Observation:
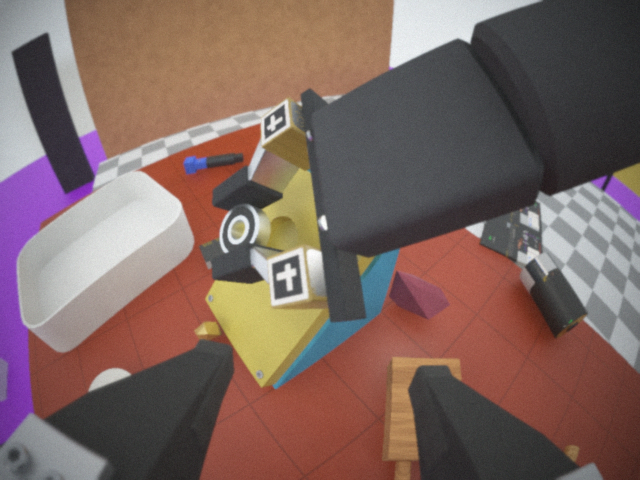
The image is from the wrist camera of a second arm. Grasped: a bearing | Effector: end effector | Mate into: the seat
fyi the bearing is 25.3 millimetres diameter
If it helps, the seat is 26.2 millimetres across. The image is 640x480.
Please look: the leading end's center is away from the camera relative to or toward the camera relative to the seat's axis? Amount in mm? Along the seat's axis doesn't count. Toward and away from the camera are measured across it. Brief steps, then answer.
Leading end at (249, 233), seat at (278, 240)
Gap along the axis ≈ 23.4 mm
Pushed straight in, it lands at (282, 243)
Its miss has a component of 4.5 px toward the camera
Scale that way ≈ 1.36 px/mm
Offset = 4.5 / 1.36 = 3.3 mm
Final answer: Toward, 3.3 mm

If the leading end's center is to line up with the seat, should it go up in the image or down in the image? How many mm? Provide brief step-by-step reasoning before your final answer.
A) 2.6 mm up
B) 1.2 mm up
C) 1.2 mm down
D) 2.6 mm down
Leading end at (249, 233), seat at (278, 240)
Gap along the axis ≈ 23.4 mm
Pushed straight in, it lands at (282, 243)
Its miss has a component of 2.3 px down in the image
Scale that way ≈ 1.87 px/mm
Offset = 2.3 / 1.87 = 1.2 mm
Final answer: B

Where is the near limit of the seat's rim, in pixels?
(296, 245)

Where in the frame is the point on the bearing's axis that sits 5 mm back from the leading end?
(242, 231)

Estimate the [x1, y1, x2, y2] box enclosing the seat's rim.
[261, 216, 297, 264]

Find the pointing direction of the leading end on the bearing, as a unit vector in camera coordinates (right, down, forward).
[0.50, 0.21, 0.84]

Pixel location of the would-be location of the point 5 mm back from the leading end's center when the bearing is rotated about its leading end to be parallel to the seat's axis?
(242, 231)
